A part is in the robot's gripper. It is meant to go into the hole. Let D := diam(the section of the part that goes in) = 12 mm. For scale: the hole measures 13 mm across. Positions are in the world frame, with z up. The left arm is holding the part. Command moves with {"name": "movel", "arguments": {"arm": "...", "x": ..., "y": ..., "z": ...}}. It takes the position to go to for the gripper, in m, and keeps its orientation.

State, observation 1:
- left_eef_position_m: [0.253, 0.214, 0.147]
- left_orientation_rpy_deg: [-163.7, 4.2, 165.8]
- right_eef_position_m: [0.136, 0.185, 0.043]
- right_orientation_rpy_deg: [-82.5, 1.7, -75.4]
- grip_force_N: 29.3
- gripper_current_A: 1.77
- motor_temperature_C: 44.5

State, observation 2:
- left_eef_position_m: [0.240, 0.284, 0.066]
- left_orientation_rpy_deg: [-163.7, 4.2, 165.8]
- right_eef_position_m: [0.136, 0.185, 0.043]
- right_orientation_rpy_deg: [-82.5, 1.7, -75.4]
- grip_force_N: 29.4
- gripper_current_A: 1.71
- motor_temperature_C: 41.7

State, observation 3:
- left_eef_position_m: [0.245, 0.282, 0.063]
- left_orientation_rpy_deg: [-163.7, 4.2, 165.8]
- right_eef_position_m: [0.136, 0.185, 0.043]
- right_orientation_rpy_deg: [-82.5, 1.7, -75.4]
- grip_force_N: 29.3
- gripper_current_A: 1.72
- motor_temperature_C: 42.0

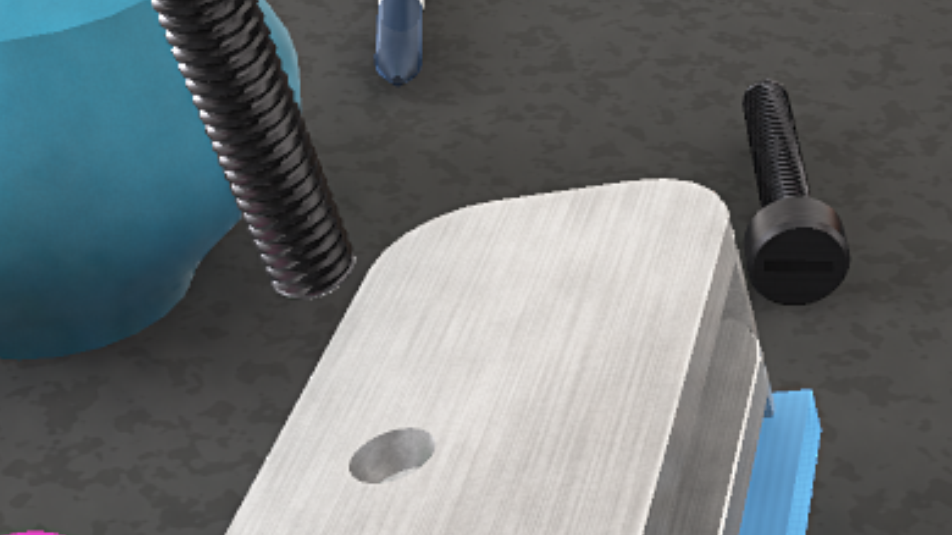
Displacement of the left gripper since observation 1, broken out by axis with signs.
[-0.008, 0.068, -0.084]

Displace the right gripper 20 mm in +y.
{"name": "movel", "arguments": {"arm": "right", "x": 0.136, "y": 0.205, "z": 0.043}}

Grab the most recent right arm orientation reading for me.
[-82.5, 1.7, -75.4]
